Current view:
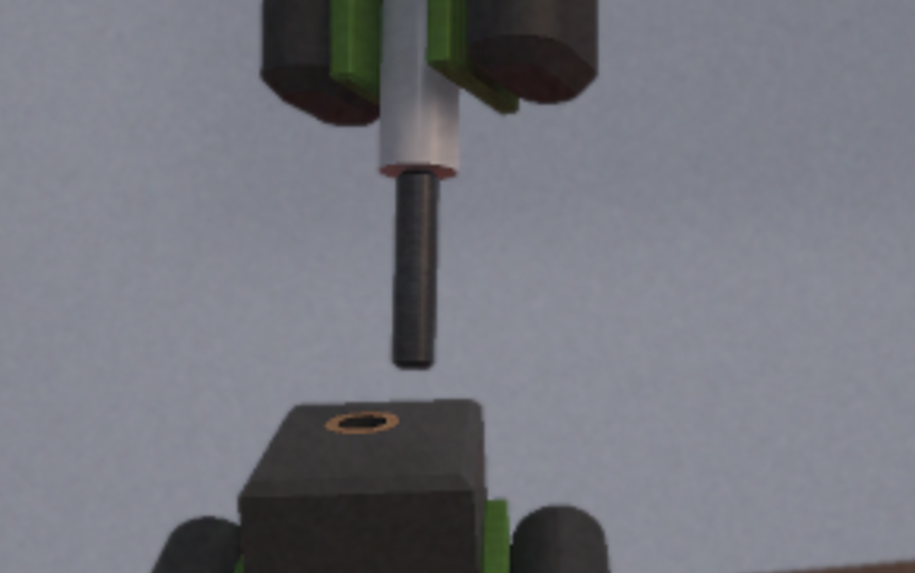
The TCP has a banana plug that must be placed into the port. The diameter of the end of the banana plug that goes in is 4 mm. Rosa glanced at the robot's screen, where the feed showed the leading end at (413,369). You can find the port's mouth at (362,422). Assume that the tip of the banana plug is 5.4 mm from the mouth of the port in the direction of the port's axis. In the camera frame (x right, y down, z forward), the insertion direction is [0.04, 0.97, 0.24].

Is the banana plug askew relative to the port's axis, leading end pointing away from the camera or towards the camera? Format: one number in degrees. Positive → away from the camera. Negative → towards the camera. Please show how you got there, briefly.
If it were straight, the banana plug would be seen about 76° from end-on
It's seen about 95° from end-on
Its tail end leans 95 - 76 = 19° away from the camera, so its leading end points towards the camera
Answer: -19
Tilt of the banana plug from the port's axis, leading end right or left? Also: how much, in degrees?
Left, 5 deg
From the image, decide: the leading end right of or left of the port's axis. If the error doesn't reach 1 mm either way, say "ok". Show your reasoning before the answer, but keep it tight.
Leading end at (413,369), port at (362,422)
Gap along the axis ≈ 5.4 mm
Pushed straight in, it lands at (416,427)
Its miss has a component of 53.8 px right
Scale that way ≈ 10.98 px/mm
Offset = 53.8 / 10.98 = 4.9 mm
Answer: Right
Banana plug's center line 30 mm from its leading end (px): (421,44)
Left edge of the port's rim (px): (337,424)
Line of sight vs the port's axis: 74 deg
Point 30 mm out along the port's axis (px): (339,92)
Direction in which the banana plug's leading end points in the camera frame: [-0.02, 0.99, -0.10]
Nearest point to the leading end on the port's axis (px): (358,365)
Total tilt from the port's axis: 20 deg
